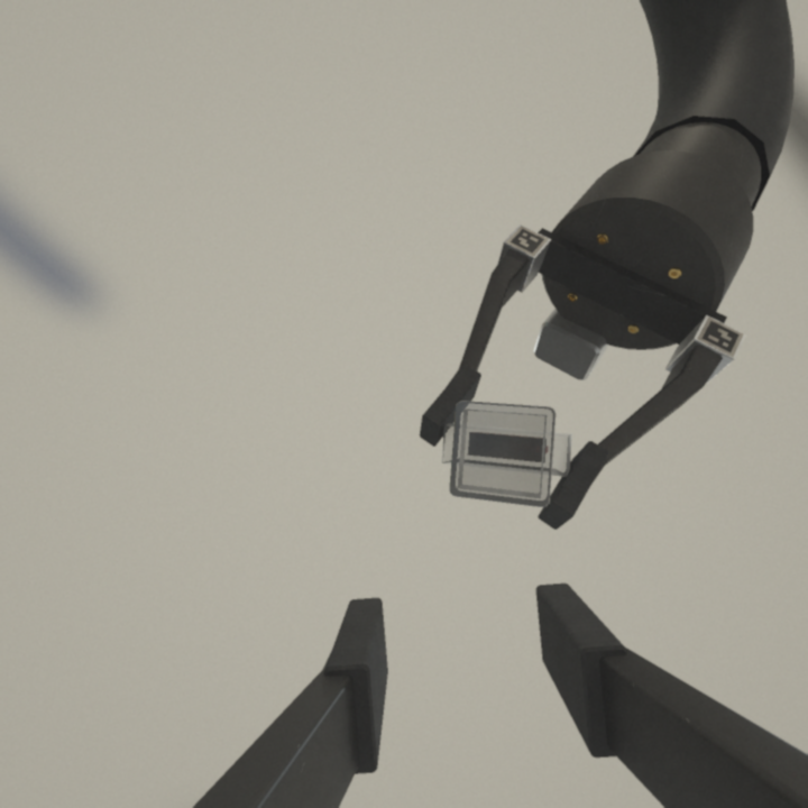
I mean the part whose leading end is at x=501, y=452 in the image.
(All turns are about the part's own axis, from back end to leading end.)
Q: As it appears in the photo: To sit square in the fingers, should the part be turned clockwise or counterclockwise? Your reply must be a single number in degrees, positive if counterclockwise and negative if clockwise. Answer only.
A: -28
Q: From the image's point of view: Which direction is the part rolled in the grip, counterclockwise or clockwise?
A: Counterclockwise
